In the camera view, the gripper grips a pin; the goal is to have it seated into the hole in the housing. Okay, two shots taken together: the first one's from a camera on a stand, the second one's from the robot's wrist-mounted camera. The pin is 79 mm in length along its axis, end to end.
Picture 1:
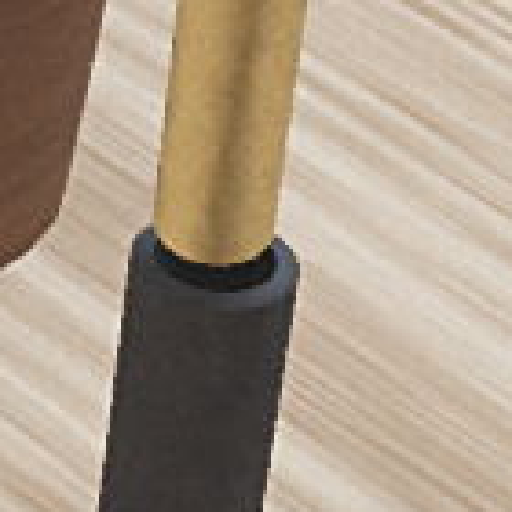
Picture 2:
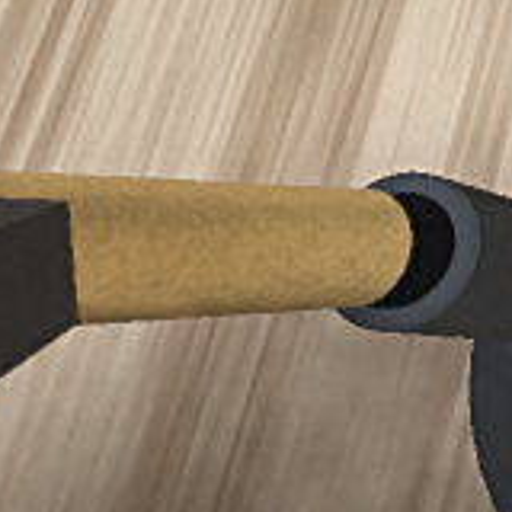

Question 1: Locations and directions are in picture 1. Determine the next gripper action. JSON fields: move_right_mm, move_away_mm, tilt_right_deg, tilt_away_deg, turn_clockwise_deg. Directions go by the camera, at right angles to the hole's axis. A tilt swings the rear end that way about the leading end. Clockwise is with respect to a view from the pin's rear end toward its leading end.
{"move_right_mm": 0.5, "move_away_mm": 0.7, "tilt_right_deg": 0, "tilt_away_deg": 11, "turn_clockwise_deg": 0}
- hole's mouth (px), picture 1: x=215, y=256
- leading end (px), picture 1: x=212, y=234
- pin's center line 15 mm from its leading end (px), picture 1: x=231, y=82
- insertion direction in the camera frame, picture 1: [-0.11, 0.73, 0.67]
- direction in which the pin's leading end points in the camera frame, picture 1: [-0.08, 0.59, 0.80]
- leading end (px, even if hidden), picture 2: x=370, y=247
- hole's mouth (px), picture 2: x=397, y=250
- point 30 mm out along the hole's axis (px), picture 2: x=135, y=201
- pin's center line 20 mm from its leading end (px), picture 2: x=150, y=249
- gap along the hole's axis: 2.4 mm
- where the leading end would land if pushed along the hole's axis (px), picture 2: x=386, y=250
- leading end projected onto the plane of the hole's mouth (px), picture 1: x=208, y=261
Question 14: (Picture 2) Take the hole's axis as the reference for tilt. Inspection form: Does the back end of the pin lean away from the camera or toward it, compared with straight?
The back end leans 8.1° away from the camera.
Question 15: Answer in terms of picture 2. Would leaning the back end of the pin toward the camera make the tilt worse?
No
